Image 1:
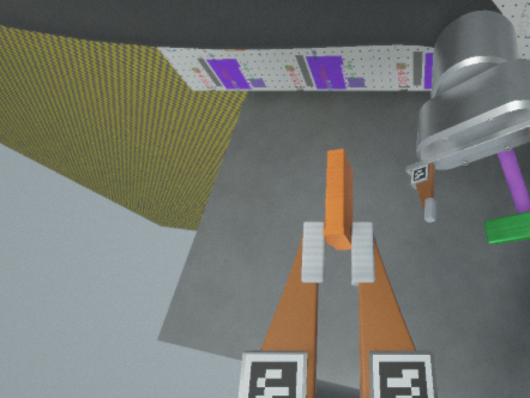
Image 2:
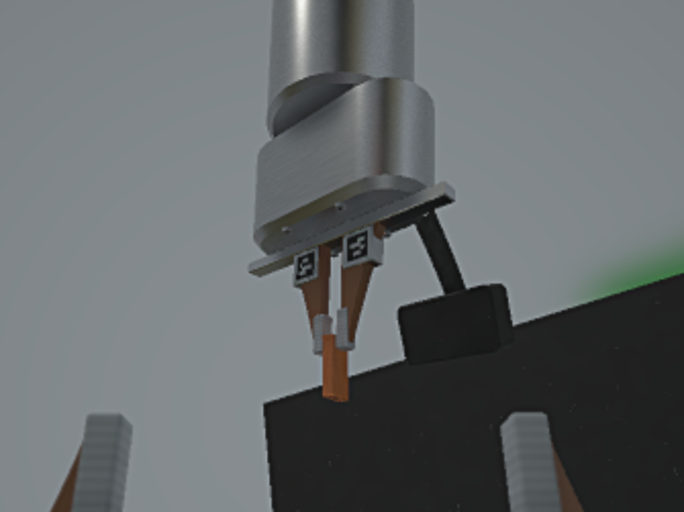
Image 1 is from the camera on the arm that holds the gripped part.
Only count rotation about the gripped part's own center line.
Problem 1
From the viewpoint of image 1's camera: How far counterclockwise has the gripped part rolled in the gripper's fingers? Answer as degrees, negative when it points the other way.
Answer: 13
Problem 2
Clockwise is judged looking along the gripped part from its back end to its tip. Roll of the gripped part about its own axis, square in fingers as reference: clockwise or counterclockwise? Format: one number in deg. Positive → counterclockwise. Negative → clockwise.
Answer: 13
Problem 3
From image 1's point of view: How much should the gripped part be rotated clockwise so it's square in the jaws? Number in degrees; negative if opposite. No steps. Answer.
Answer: 13
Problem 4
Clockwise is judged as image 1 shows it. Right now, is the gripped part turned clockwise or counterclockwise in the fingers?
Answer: Counterclockwise
